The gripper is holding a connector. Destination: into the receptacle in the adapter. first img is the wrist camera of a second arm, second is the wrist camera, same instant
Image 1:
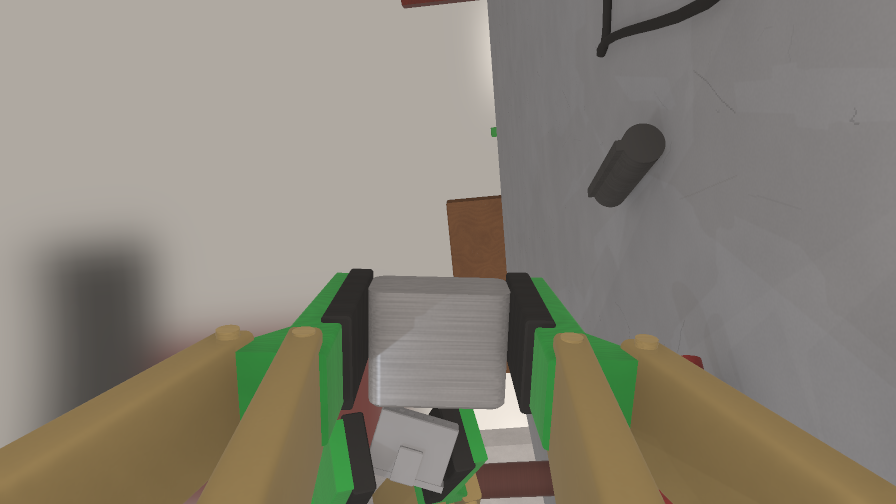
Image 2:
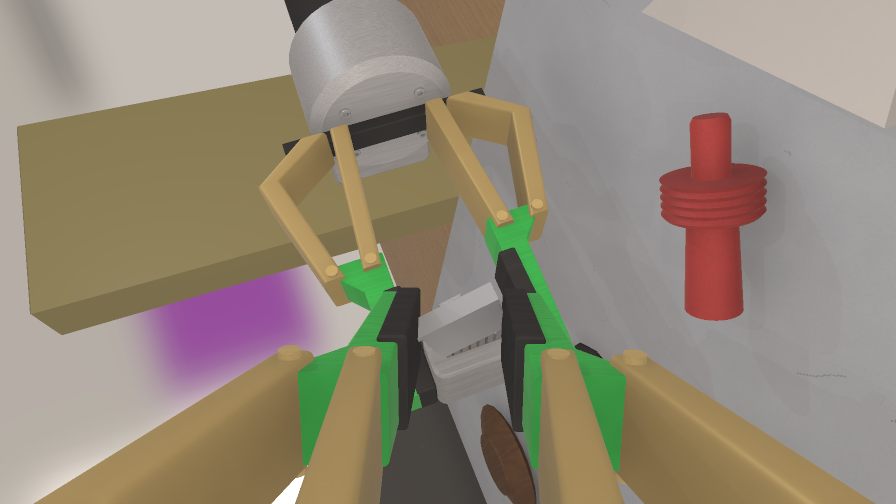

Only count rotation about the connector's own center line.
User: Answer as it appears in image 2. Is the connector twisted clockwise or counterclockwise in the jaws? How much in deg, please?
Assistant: counterclockwise, 21.8 deg
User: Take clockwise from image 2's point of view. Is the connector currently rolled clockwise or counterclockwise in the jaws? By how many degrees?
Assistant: counterclockwise, 21.8 deg
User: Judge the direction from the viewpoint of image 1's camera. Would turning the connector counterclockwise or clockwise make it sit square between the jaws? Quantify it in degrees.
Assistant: counterclockwise, 21.8 deg
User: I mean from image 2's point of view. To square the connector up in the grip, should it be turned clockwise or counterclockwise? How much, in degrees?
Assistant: clockwise, 21.8 deg
